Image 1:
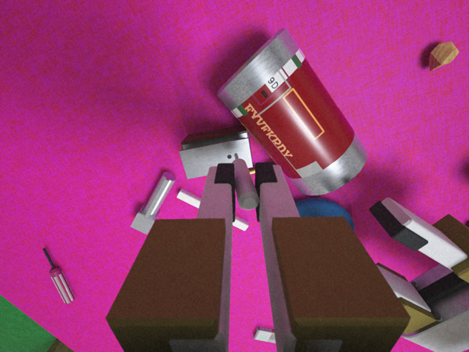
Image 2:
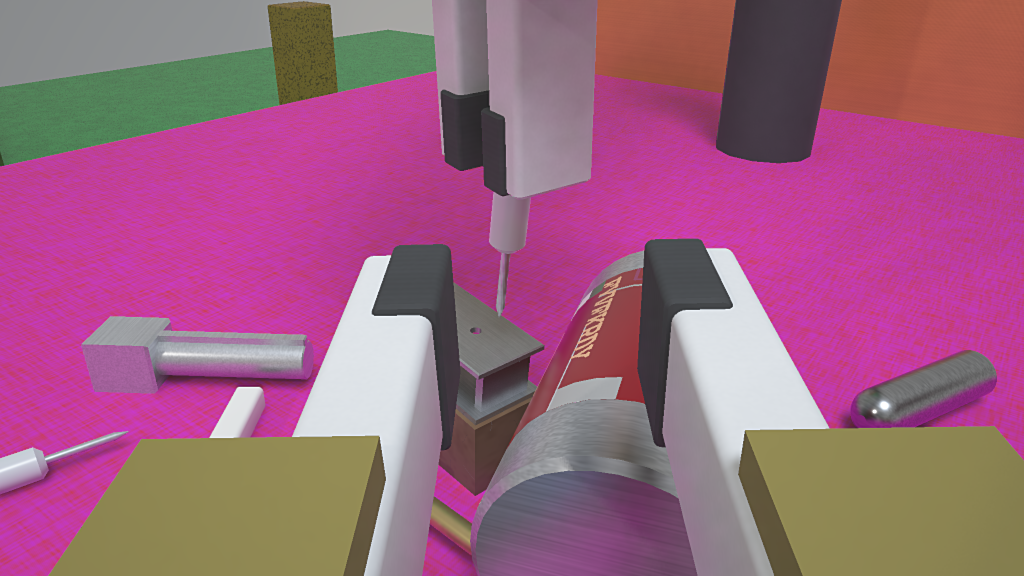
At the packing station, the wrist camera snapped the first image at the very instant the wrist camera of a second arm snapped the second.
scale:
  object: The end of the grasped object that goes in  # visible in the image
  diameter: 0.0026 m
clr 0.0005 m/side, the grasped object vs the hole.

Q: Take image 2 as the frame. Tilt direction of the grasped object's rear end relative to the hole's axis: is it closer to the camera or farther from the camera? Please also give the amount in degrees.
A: closer, 2 degrees
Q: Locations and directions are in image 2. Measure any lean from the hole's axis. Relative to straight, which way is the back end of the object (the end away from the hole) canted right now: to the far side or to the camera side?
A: Camera side
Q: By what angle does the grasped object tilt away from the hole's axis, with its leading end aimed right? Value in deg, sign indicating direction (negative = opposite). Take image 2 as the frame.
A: -1
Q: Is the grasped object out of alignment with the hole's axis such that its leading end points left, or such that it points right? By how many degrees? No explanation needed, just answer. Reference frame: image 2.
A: left, 1 degree
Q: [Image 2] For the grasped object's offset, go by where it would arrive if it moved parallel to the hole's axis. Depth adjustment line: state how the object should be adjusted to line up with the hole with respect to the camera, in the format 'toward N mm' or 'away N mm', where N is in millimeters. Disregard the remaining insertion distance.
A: away 1 mm
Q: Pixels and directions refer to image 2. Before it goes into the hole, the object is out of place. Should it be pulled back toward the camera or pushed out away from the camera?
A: Pushed out
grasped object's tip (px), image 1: (235,153)
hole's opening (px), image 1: (229,156)
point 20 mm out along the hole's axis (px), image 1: (230,166)
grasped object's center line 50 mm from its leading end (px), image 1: (243,182)
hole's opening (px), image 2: (475,330)
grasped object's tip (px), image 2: (499,317)
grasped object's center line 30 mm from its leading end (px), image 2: (508,227)
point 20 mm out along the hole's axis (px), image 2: (479,272)
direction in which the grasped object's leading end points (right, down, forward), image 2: [-0.10, 0.84, 0.54]
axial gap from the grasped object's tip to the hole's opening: 6 mm
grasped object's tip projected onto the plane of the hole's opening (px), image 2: (497,334)
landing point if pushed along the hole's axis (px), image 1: (235,150)
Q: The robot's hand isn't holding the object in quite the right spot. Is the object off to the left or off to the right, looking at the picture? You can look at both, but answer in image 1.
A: It's off to the right.
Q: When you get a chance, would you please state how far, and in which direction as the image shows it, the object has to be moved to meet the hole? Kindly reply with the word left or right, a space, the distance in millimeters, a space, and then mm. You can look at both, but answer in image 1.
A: left 5 mm
